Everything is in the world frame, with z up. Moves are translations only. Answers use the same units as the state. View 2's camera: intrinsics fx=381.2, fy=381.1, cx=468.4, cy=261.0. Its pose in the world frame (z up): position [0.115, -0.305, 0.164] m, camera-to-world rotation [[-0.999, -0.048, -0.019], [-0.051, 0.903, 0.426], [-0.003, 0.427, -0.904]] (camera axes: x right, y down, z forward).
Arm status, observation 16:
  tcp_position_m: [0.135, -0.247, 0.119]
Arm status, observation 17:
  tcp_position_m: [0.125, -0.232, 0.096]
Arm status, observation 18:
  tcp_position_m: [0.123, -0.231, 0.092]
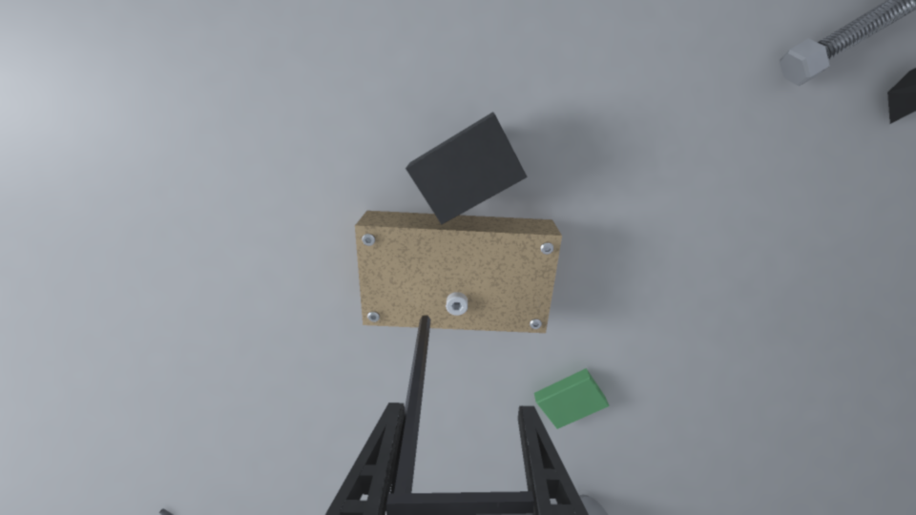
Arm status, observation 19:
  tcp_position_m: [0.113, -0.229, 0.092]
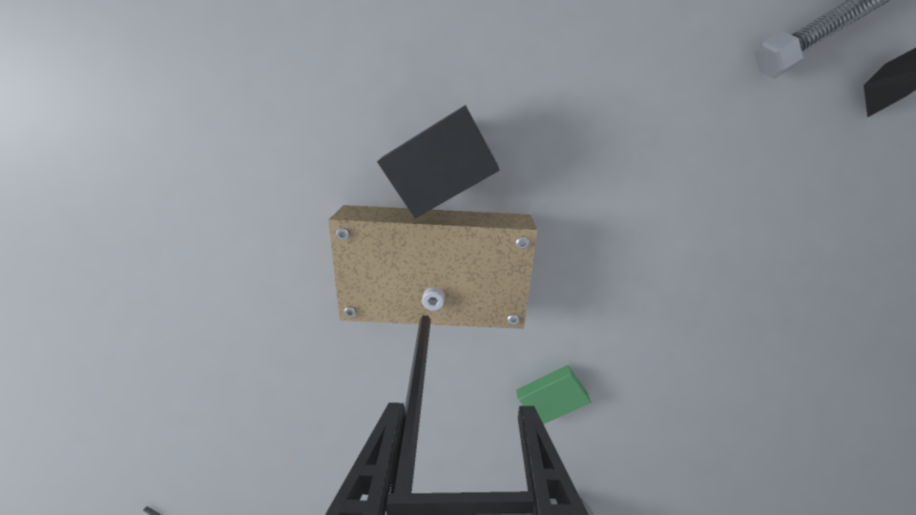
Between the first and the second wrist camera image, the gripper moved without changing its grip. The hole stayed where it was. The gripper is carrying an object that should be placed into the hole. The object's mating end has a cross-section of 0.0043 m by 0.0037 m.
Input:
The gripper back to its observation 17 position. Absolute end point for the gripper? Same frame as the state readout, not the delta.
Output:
[0.125, -0.232, 0.096]
